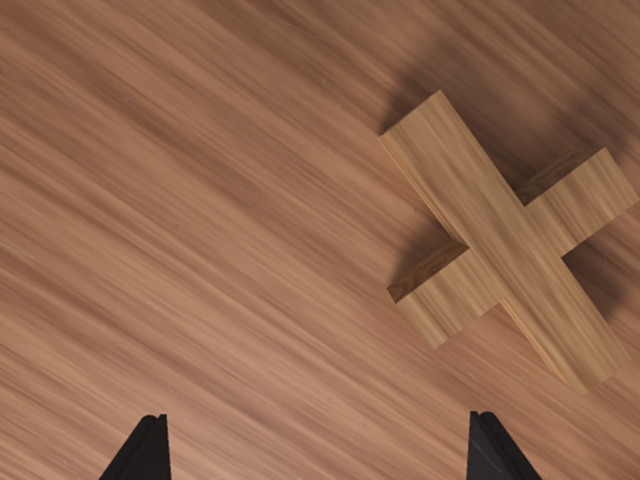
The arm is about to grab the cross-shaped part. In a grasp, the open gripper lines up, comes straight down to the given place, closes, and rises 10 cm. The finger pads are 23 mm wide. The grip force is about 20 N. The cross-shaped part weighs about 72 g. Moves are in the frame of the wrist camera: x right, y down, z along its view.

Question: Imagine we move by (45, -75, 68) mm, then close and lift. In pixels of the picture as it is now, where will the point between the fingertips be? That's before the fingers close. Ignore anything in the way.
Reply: (417, 206)

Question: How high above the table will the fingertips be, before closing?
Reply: -6 mm

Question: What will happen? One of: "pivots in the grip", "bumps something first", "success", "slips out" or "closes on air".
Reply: bumps something first

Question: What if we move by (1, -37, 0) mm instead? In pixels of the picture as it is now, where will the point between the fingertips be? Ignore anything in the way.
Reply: (323, 321)

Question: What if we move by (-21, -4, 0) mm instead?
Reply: (246, 433)

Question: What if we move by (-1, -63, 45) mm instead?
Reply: (316, 232)

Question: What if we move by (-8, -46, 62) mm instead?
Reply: (300, 271)
